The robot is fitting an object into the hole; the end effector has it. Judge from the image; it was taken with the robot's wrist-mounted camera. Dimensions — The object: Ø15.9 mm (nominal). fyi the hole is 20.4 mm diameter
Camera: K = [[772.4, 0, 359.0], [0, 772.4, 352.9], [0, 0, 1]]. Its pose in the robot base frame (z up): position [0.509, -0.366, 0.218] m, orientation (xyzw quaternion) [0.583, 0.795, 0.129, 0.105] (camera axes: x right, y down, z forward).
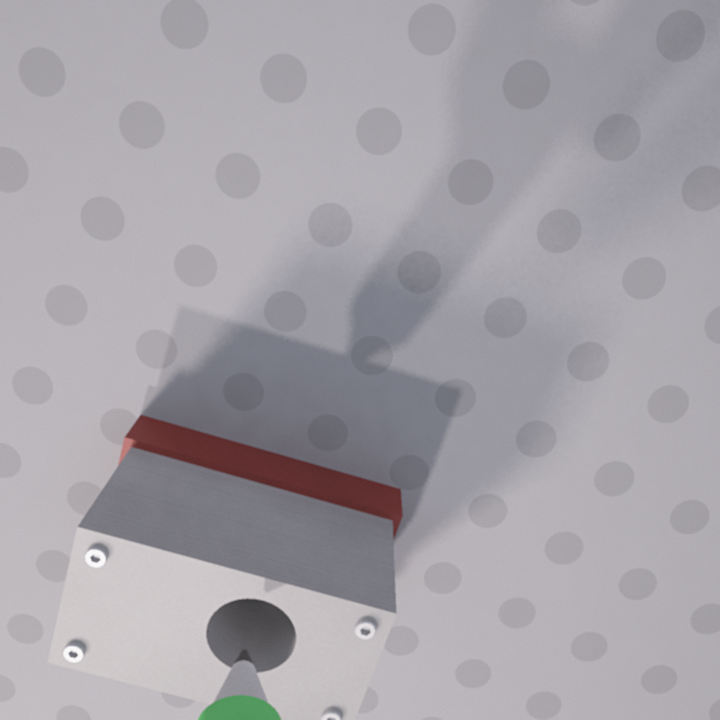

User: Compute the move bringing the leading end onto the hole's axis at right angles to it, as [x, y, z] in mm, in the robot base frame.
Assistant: [5.4, 1.1, 0.0]
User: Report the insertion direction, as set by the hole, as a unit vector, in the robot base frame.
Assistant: [0.00, 0.00, -1.00]
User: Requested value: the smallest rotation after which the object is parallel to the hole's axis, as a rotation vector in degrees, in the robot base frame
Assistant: [6, 1, 0]
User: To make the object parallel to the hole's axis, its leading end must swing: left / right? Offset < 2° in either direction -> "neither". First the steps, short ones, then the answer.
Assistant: Leading end at x=244, y=652
10 mm back along its center line: x=241, y=688
If it were straight, that would be at x=236, y=688
The difference has a component of 5.6 px right
At about 5.1 px/mm, that's 5.6 / 5.1 = 1.1 mm
Its tail end leans asin(1.1 / 10) = 6° that way, so its leading end points left
Final answer: Right
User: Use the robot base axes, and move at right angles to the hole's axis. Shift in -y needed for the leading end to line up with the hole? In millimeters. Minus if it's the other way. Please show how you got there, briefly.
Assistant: Move right ≈ 0.7 mm, along [-0.07, 1.00, 0.00]
Move away from the camera ≈ 5.4 mm, along [1.00, 0.07, 0.00]
y: 0.7 × 1.0 + 5.4 × 0.07 = 1.1 mm
Final answer: -1.1
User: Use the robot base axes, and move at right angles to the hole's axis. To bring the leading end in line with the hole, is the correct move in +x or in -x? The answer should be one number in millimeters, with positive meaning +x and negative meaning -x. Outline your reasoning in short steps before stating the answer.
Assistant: Move right ≈ 0.7 mm, along [-0.07, 1.00, 0.00]
Move away from the camera ≈ 5.4 mm, along [1.00, 0.07, 0.00]
x: 0.7 × -0.07 + 5.4 × 1.0 = 5.4 mm
Final answer: 5.4
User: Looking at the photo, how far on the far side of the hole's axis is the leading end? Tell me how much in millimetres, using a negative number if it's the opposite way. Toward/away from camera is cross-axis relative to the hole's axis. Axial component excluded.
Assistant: -5.4
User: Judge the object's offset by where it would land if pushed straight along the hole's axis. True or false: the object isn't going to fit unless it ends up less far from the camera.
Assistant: False
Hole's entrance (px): x=251, y=636
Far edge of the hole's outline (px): x=243, y=671
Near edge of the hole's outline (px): x=259, y=599
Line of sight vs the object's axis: 41°
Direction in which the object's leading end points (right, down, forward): [-0.09, -0.34, 0.94]
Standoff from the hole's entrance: 11.7 mm
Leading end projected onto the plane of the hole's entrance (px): x=252, y=616
